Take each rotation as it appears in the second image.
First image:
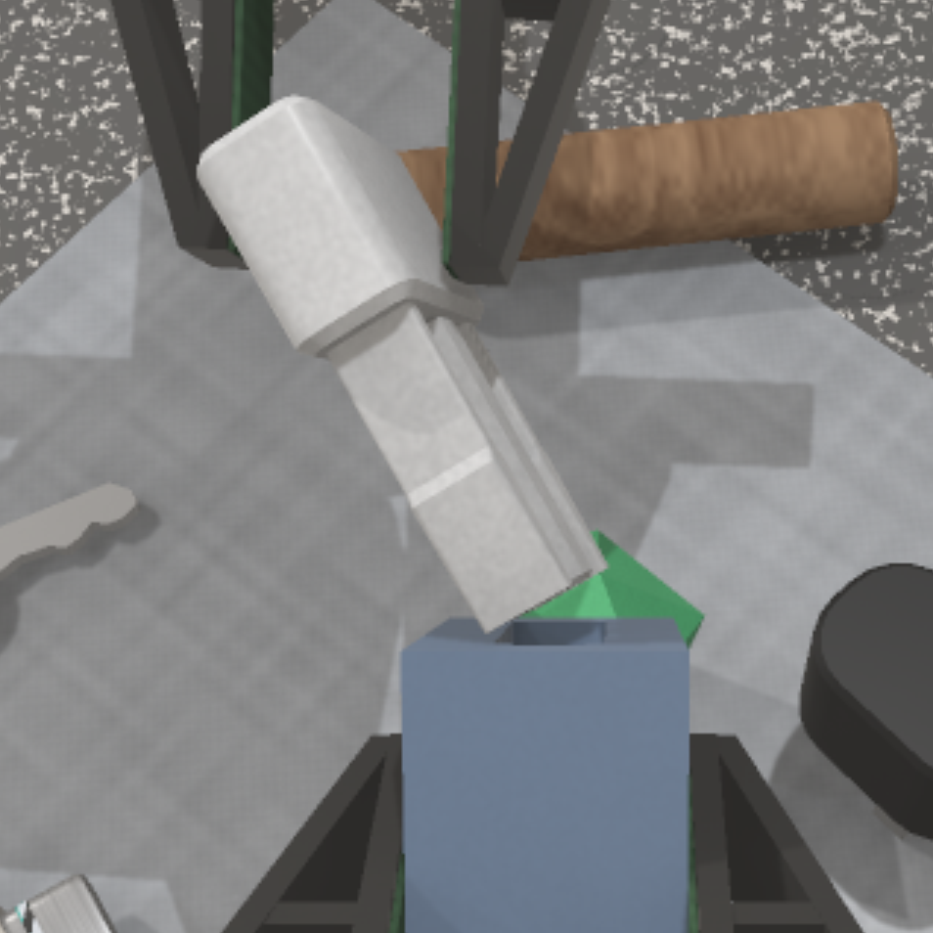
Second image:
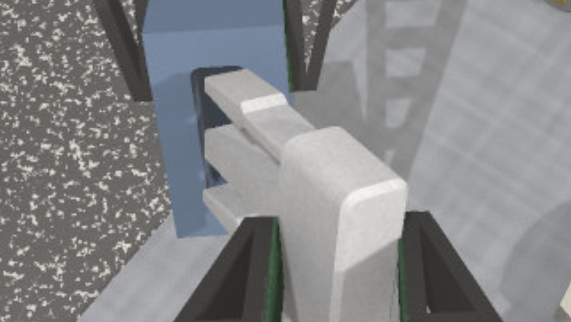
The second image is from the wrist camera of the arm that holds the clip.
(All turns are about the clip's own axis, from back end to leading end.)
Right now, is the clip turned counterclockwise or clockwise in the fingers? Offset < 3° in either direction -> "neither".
Clockwise
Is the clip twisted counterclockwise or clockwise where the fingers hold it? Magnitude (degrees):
9° clockwise
